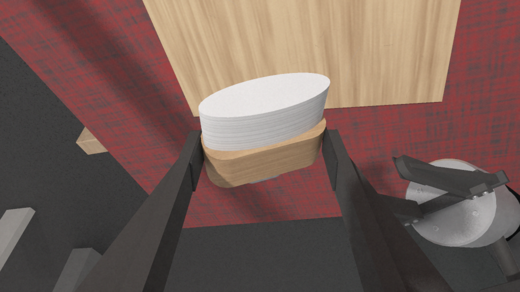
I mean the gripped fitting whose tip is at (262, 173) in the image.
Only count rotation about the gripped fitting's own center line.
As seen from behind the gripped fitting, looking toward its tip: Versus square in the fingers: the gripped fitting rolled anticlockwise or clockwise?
anticlockwise
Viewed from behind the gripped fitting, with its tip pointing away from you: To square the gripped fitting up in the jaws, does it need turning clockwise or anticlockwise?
clockwise
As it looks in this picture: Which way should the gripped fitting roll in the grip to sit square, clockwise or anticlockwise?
clockwise
